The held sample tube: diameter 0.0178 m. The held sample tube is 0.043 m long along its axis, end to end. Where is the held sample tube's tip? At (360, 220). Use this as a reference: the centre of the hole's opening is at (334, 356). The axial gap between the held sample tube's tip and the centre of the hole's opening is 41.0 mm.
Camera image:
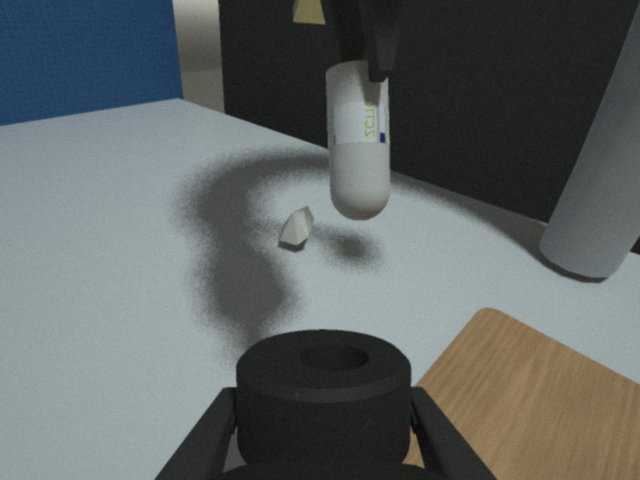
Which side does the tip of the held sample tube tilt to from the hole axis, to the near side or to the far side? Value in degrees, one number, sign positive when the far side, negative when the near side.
1
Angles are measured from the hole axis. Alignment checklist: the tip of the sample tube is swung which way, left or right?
right
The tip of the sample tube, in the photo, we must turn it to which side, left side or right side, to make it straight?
left
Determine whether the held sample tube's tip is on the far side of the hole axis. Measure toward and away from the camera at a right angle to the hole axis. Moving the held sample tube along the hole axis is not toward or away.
Yes
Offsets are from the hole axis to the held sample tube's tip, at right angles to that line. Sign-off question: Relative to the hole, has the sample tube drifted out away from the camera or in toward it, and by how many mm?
Out away from the camera, 2.6 mm
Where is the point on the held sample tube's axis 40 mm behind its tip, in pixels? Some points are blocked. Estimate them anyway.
(356, 83)
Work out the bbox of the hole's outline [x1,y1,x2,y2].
[299, 344, 369, 370]
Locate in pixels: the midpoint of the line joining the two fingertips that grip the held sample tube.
(365, 93)
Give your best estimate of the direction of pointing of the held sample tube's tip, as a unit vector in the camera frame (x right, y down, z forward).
[0.04, 1.00, 0.08]
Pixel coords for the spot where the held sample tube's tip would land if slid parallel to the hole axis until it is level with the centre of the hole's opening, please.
(359, 353)
